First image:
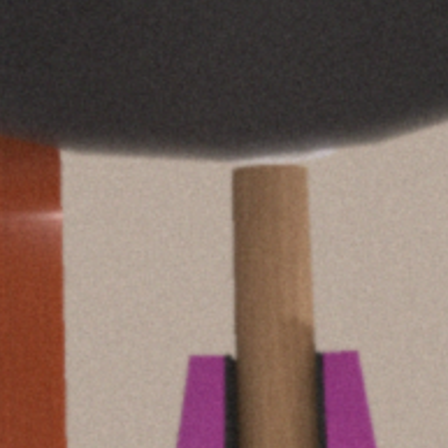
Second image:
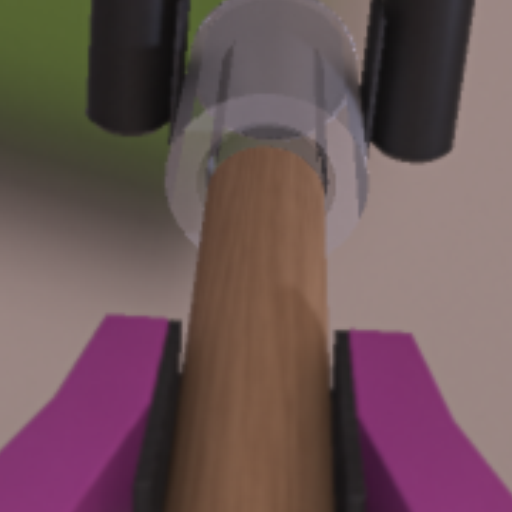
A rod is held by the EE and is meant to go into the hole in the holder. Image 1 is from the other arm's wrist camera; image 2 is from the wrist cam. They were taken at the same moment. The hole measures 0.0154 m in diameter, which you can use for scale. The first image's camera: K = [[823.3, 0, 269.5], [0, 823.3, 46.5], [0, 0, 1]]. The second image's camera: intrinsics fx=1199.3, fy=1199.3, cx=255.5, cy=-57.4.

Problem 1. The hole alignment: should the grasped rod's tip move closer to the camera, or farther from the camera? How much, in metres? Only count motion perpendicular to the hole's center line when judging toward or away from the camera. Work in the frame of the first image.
0.000 m
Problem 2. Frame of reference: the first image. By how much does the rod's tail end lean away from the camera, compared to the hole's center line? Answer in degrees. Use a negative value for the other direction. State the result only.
0
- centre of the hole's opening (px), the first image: (269, 154)
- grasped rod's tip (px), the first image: (269, 169)
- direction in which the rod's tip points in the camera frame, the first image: [-0.03, -0.96, 0.27]
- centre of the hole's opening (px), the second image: (266, 185)
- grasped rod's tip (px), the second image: (265, 198)
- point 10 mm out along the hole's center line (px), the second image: (264, 230)
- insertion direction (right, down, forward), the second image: [0.04, -0.34, 0.94]
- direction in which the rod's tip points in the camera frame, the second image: [0.04, -0.34, 0.94]
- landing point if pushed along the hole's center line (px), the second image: (266, 185)
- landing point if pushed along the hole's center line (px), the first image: (268, 154)
